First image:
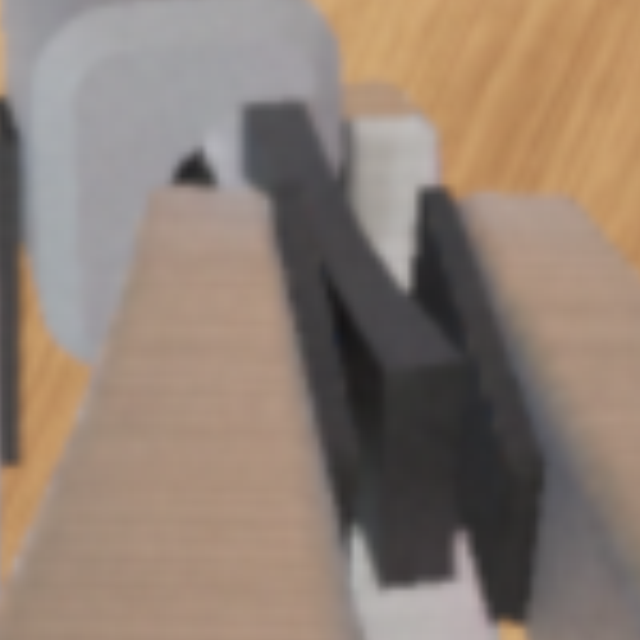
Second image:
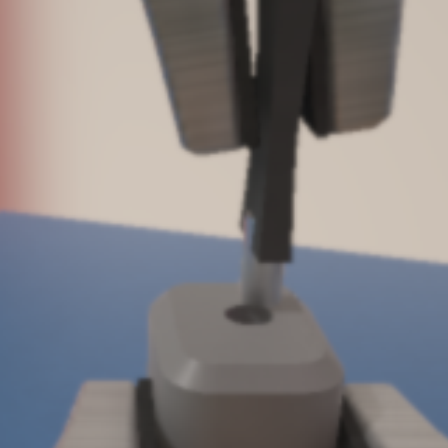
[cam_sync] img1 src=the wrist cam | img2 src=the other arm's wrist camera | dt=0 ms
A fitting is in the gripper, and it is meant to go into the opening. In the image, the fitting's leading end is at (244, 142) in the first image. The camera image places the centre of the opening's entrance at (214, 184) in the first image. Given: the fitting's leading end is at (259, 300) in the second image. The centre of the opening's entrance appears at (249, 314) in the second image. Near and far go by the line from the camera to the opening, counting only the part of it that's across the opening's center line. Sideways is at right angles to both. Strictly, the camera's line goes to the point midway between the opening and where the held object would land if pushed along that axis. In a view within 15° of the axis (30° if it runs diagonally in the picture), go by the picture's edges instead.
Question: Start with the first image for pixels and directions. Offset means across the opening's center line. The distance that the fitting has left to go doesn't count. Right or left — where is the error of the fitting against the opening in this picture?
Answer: Right
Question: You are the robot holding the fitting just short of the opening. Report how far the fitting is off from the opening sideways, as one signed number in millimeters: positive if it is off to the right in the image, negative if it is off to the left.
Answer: +2.4 mm
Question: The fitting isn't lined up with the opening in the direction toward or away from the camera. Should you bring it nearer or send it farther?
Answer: Farther
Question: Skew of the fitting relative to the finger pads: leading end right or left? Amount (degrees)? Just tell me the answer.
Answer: Left, 9°
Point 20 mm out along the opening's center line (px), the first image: (312, 390)
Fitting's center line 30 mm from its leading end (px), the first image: (421, 477)
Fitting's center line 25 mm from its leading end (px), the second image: (281, 43)
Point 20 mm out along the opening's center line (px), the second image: (265, 110)
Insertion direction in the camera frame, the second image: [0.00, 0.91, 0.41]
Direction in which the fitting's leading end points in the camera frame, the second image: [0.00, 0.91, 0.41]
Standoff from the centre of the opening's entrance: 0.04 cm
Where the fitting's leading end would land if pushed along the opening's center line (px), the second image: (259, 304)
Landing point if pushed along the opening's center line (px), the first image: (242, 139)
